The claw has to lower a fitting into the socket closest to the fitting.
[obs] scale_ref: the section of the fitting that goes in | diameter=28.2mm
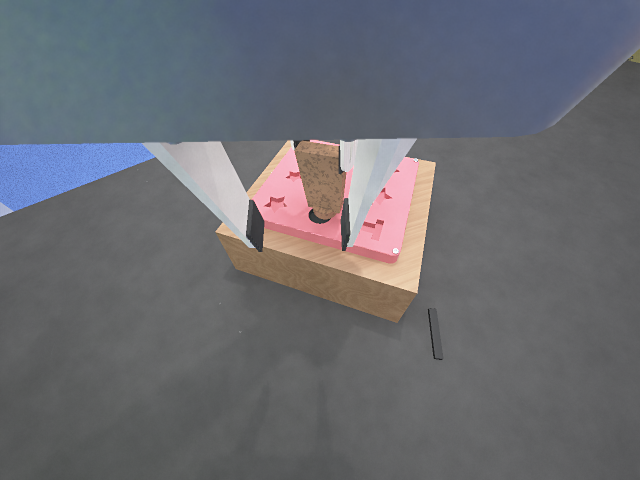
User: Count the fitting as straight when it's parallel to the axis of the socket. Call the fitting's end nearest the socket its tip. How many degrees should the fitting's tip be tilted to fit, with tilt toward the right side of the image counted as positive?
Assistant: -3°
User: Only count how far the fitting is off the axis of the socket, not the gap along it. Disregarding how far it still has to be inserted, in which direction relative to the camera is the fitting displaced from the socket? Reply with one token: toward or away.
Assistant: toward
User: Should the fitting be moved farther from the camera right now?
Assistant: Yes
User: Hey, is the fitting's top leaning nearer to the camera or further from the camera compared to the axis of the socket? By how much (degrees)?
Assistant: 1° nearer
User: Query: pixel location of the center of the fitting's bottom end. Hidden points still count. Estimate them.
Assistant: x=325, y=210
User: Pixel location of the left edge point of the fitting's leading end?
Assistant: x=314, y=211
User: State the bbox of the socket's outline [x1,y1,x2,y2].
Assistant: [308, 206, 331, 223]
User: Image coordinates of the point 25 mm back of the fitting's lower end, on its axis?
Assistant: x=324, y=194
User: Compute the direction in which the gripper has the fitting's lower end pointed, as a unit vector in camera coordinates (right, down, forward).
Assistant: [0.07, 0.59, 0.81]
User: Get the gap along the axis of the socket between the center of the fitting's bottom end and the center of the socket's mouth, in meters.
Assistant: 0.0107
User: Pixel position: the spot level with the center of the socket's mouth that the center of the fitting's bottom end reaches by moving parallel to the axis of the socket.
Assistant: x=325, y=216
